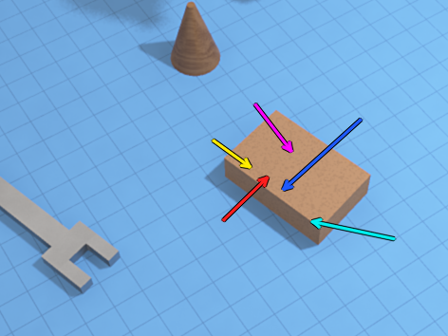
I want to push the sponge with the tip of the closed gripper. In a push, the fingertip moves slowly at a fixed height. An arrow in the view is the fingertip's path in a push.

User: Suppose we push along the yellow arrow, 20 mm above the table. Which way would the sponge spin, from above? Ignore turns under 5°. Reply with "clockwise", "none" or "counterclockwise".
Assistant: counterclockwise
